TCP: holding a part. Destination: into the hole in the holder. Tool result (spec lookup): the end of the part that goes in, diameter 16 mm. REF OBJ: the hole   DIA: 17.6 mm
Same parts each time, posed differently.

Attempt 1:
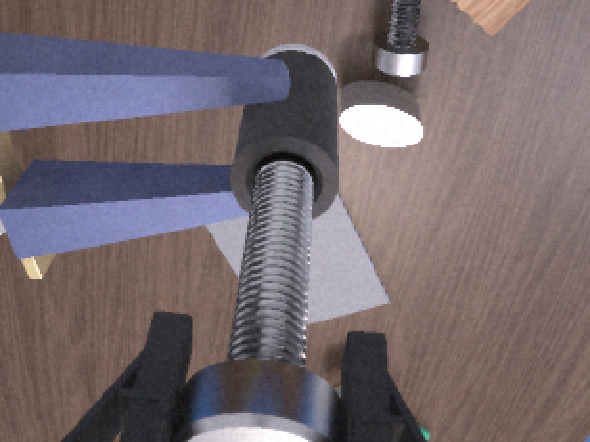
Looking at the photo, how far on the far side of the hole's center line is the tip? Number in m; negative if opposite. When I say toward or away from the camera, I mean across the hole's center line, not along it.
0.000
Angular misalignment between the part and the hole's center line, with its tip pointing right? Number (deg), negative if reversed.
0
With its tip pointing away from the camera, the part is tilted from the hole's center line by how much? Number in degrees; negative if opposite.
0
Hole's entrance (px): (284,182)
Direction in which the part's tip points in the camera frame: [0.08, -0.48, 0.87]

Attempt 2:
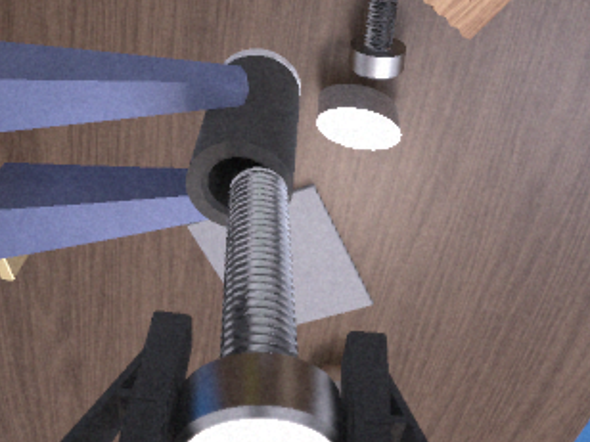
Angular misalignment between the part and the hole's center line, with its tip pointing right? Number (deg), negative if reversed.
-5
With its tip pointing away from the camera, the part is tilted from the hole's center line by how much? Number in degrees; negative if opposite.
3
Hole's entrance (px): (238,187)
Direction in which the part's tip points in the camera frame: [-0.01, -0.44, 0.90]

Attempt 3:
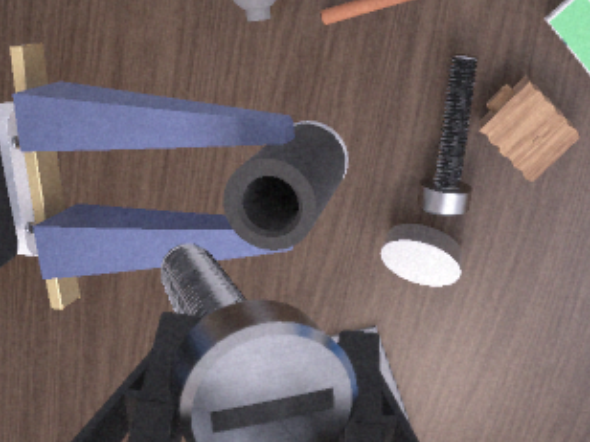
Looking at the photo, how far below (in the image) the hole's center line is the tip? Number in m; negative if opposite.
0.012
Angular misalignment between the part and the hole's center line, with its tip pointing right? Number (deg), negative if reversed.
-31
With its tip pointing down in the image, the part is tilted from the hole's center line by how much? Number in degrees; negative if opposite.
7
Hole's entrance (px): (269,205)
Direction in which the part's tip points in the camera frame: [-0.26, -0.04, 0.96]

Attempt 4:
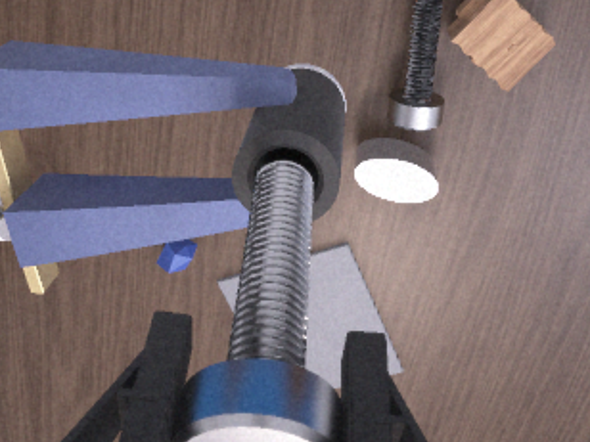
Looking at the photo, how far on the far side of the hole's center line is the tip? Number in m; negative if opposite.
0.000
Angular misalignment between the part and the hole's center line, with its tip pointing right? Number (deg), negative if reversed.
-4
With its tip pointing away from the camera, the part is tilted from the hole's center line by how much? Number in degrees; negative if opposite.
-8
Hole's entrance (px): (285,179)
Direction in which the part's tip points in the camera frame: [0.08, -0.48, 0.87]
